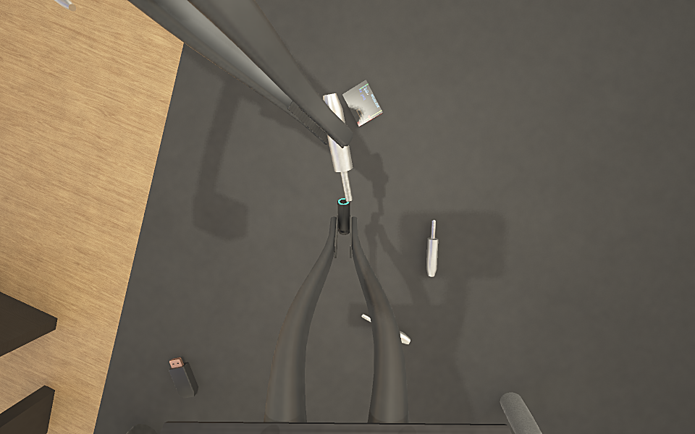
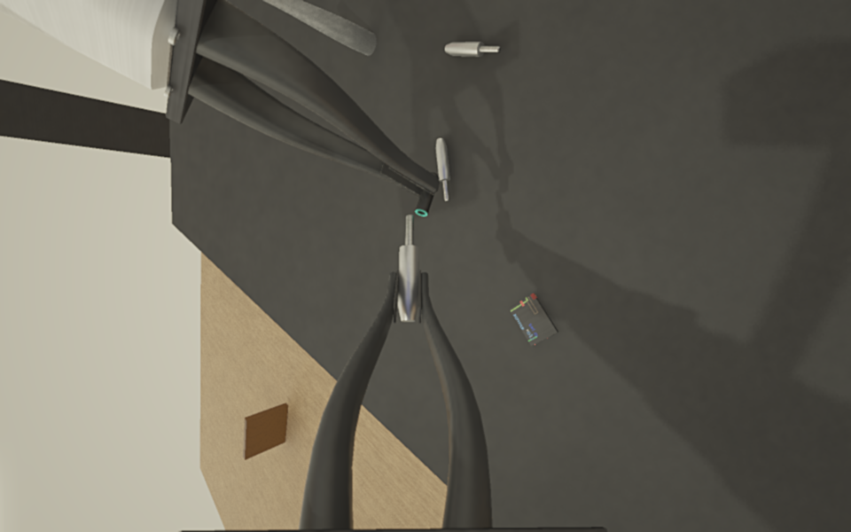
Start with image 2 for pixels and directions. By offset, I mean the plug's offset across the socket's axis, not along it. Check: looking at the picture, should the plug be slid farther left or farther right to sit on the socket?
Farther right
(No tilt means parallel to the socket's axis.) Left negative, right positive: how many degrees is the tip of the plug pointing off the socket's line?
-16°
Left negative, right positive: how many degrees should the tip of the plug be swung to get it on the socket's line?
16°
